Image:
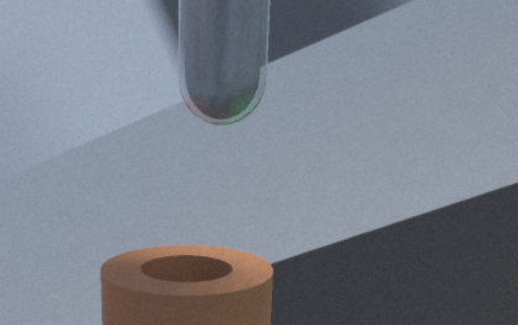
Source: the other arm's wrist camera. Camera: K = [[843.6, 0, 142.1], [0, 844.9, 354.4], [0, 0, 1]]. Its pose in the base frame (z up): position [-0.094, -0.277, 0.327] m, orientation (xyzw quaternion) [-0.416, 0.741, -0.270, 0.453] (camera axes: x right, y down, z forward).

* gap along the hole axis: 22.4 mm
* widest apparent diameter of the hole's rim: 92 px
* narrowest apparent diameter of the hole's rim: 27 px

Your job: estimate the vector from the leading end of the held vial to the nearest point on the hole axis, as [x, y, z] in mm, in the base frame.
[3.0, 3.8, 1.9]

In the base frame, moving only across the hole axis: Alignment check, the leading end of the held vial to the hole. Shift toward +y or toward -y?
+y
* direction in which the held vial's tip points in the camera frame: [0.01, 0.94, 0.35]
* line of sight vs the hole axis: 73.1 deg
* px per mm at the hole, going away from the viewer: 1.8
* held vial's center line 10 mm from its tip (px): (223,51)

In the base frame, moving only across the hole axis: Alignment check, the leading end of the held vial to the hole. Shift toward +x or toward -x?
+x
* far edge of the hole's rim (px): (187,255)
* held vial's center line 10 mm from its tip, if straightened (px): (222,51)
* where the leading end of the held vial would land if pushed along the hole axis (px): (217,271)
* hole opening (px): (186,268)

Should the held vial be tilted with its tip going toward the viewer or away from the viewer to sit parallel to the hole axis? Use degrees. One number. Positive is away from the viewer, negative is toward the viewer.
2.4

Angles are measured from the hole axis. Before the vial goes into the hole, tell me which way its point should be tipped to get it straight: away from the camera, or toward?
Away
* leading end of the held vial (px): (221,124)
